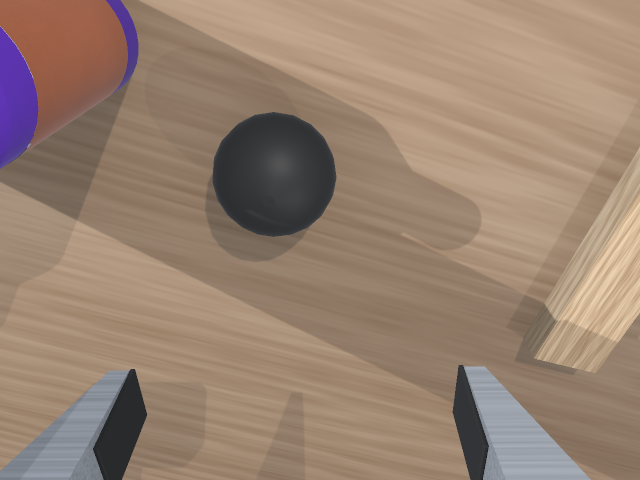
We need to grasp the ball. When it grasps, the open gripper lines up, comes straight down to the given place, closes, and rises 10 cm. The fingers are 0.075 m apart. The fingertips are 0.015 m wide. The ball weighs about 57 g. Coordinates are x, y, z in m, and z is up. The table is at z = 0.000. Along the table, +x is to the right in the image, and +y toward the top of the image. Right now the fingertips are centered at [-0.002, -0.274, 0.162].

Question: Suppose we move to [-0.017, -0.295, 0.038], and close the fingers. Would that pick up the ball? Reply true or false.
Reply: false

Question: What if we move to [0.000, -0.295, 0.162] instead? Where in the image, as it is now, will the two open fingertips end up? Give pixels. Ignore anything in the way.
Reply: [163, 450] and [453, 448]

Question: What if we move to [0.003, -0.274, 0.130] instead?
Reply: [193, 312] and [450, 308]

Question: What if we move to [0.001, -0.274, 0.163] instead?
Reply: [155, 393] and [469, 390]

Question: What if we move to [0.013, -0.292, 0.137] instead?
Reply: [229, 373] and [483, 370]
